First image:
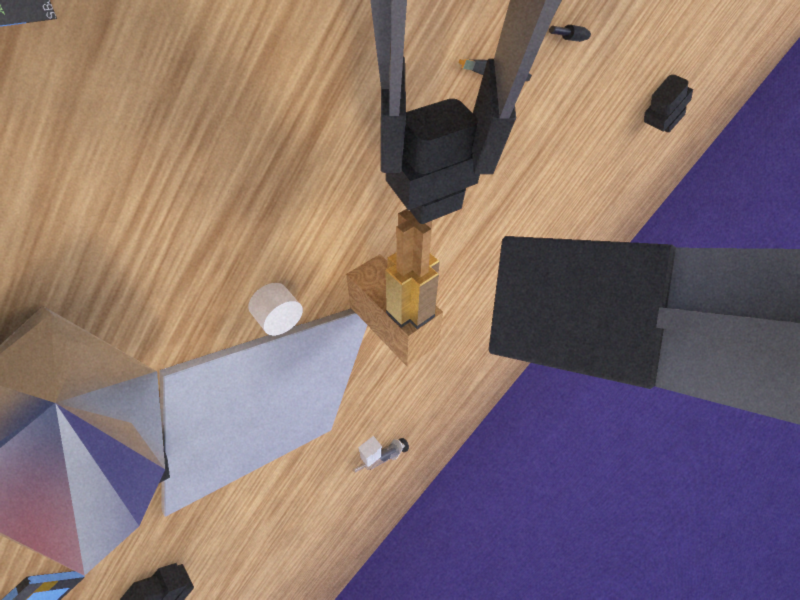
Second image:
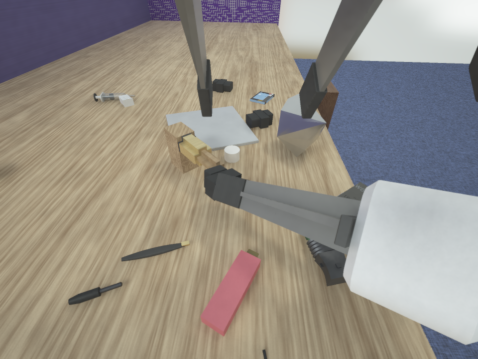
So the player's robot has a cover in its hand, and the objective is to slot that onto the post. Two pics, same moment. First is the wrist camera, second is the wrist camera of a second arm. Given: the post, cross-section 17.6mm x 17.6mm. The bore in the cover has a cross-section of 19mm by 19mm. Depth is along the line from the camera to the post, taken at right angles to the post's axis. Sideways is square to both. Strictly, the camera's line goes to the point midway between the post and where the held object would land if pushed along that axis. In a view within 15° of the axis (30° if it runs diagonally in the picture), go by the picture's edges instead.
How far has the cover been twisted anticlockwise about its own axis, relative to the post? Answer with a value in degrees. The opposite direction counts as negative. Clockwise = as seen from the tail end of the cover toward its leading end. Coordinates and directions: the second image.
-10
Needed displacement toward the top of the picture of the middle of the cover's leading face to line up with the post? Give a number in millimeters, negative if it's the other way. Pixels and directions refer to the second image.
11.2
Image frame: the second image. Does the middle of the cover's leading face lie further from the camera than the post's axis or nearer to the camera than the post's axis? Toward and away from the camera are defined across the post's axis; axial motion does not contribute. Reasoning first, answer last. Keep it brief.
The second image: leading end at (212, 176), post at (218, 168)
The first image: leading end at (429, 200), post at (414, 220)
Let g be the gap along the axis, d the offset away from the second image's camera, and s the offset downward in the second image
s ≈ 11.2 mm
In the second image it looks 0.2 mm out along the axis: 0.77 g + 0.64 d - 0.02 s = 0.2
In the first image it looks 6.4 mm across the axis (right is positive): -0.97 d + 0.23 s = 6.4
Solving: g = 3.8 mm, d = -3.9 mm
Answer: nearer
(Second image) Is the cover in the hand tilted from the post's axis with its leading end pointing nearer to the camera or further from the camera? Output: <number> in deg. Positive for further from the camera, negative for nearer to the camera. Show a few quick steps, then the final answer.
If it were straight, the cover would be seen about 50° from end-on
It's seen about 47° from end-on
Its tail end leans 50 - 47 = 3° nearer to the camera, so its leading end points further from the camera
Answer: 3
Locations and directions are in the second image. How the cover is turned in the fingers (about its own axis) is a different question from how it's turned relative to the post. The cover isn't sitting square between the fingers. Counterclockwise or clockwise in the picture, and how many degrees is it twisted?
Counterclockwise, 28°
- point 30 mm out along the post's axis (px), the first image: (416, 166)
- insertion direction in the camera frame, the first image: [-0.01, 0.61, 0.79]
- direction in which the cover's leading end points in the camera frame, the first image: [-0.04, 0.54, 0.84]
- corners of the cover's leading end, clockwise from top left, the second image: (204, 169), (220, 164), (219, 181), (203, 187)
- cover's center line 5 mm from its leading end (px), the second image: (215, 177)
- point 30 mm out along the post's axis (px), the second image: (235, 181)
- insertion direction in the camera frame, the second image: [-0.65, -0.51, 0.56]
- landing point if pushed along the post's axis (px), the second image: (210, 174)
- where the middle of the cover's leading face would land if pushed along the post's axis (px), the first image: (428, 206)
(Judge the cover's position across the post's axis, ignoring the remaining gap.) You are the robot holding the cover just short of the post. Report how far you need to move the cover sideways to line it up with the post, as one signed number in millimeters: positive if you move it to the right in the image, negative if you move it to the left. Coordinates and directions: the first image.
-6.2 mm
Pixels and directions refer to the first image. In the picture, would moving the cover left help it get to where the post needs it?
Yes
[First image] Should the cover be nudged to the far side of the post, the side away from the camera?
No
